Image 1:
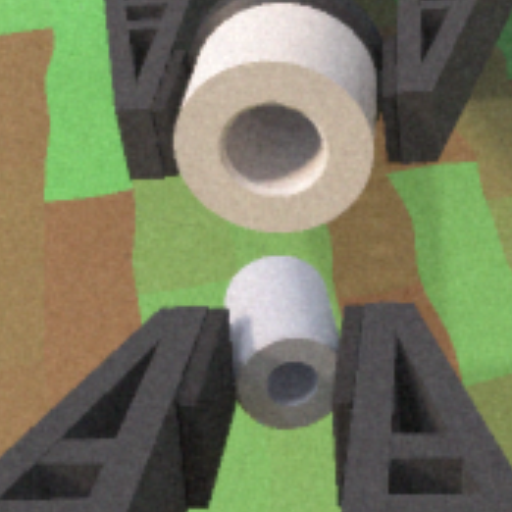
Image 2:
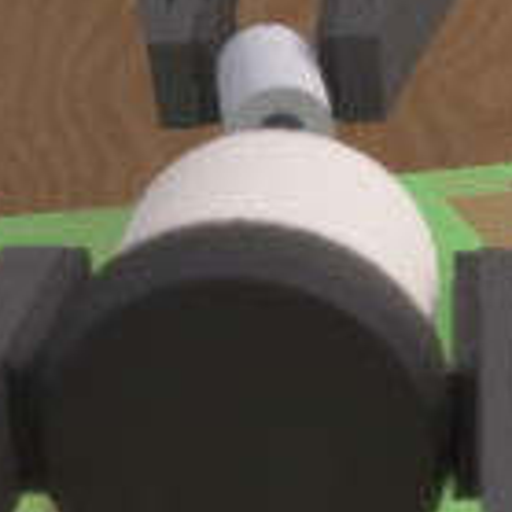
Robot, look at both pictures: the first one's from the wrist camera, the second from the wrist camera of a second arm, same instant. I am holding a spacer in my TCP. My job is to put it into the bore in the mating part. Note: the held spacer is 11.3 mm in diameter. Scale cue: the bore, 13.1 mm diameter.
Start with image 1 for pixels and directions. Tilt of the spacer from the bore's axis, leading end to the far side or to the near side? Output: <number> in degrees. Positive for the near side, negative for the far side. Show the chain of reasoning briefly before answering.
Leading end at (276, 300)
10 mm back along its center line: (286, 351)
If it were straight, that would be at (266, 361)
The difference has a component of 11.3 px to the near side
At about 7.55 px/mm, that's 11.3 / 7.55 = 1.5 mm
Its back end leans asin(1.5 / 10) = 9° that way, so its leading end points to the far side
Final answer: -9
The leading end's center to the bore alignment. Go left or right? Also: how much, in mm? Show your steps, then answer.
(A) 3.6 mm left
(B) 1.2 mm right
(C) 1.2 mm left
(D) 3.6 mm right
Leading end at (276, 300), bore at (273, 150)
Gap along the axis ≈ 32.0 mm
Pushed straight in, it lands at (300, 151)
Its miss has a component of 26.9 px right
Scale that way ≈ 7.55 px/mm
Offset = 26.9 / 7.55 = 3.6 mm
Final answer: A
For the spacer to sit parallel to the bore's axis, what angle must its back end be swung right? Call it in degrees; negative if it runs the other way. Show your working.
Leading end at (276, 300)
10 mm back along its center line: (286, 351)
If it were straight, that would be at (266, 361)
The difference has a component of 17.3 px right
At about 9.76 px/mm, that's 17.3 / 9.76 = 1.8 mm
Its back end leans asin(1.8 / 10) = 10° that way, so its leading end points left
Final answer: -10
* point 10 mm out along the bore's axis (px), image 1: (265, 191)
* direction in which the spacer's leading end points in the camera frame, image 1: [-0.18, -0.37, 0.91]
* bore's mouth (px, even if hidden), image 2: (279, 277)
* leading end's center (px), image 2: (280, 134)
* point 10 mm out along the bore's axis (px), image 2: (292, 224)
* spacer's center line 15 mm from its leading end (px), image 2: (266, 72)
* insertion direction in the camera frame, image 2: [-0.04, 0.32, -0.95]
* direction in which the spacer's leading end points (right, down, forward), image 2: [0.17, 0.41, -0.90]
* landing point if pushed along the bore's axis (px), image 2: (237, 281)
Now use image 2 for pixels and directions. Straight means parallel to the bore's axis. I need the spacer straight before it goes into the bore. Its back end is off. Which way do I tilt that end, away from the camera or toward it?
Away from the camera.
